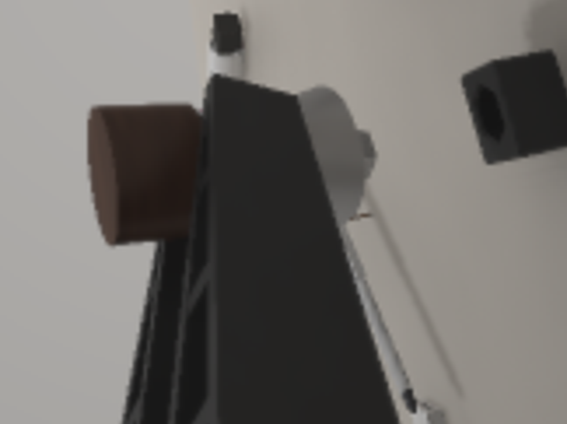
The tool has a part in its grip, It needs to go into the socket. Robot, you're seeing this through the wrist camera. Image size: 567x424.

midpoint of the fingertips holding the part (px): (232, 132)
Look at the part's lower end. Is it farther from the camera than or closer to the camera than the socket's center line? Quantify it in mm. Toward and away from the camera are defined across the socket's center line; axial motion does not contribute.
12 mm farther
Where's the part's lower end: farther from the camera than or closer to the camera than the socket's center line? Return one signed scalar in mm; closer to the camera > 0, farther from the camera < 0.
-12
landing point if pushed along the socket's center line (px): (463, 132)
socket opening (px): (488, 114)
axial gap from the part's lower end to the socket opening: 20 mm
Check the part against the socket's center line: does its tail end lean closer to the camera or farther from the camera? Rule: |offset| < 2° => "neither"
closer
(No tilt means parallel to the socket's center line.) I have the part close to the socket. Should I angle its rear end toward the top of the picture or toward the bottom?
Bottom
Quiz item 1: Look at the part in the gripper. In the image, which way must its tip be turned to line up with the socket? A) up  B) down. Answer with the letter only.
A
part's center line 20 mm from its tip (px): (266, 160)
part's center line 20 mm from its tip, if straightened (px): (254, 175)
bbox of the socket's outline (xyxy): [474, 86, 502, 141]
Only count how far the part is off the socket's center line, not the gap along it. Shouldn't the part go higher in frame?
Yes
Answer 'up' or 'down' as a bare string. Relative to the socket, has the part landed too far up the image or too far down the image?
down
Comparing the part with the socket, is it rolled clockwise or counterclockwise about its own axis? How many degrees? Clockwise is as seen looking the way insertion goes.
Can't tell exactly from this view: somewhere between 7° clockwise and 23° counterclockwise. I'd look again from closer, or from another side.
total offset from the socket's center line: 12 mm
